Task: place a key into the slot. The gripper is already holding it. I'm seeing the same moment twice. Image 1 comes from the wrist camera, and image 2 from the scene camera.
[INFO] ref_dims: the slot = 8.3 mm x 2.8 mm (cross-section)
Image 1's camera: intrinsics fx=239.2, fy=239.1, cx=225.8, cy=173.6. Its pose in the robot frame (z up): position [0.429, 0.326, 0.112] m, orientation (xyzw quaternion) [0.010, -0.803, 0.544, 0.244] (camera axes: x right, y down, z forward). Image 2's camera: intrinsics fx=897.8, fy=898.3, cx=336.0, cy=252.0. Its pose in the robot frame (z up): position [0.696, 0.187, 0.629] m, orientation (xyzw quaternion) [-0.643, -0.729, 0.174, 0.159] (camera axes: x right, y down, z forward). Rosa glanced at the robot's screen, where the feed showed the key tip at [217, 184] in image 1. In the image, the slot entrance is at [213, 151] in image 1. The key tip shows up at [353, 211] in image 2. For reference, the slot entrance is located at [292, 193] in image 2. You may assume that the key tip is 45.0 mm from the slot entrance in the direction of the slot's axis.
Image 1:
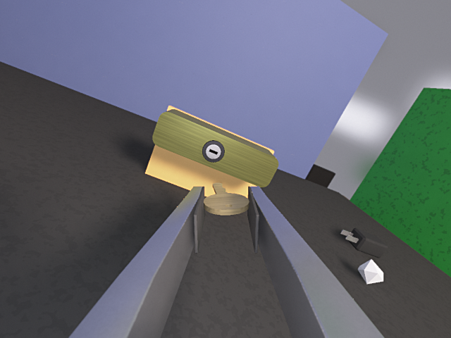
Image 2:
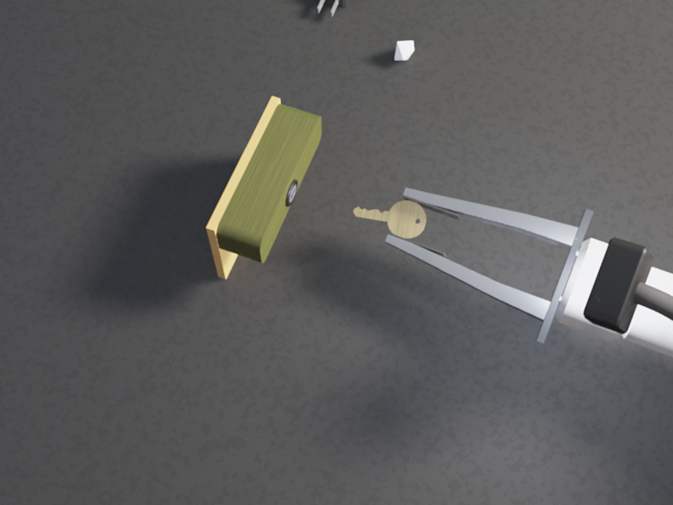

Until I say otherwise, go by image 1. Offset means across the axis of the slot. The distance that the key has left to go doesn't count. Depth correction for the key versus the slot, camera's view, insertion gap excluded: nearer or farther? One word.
nearer
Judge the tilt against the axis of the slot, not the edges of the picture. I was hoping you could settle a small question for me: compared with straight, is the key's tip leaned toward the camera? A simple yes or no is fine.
No
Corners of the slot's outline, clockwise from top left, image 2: [294, 188], [294, 190], [290, 199], [290, 197]
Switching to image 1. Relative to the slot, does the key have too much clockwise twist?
No.
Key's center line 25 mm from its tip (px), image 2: [386, 216]
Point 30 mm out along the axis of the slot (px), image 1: [213, 160]
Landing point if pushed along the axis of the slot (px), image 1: [216, 166]
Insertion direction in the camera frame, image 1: [-0.04, -0.33, 0.94]
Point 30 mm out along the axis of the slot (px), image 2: [330, 206]
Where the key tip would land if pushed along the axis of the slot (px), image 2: [297, 192]
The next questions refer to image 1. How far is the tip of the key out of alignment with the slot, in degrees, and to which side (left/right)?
8 degrees, left
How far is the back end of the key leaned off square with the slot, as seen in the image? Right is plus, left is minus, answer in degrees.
8°
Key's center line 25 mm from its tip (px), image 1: [222, 194]
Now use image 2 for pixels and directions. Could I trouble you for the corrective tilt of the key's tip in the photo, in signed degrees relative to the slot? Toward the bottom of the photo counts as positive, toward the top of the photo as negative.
-9°
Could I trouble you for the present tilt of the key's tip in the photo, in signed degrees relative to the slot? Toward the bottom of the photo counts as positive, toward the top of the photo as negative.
+9°
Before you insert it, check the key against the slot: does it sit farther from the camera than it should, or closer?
Farther
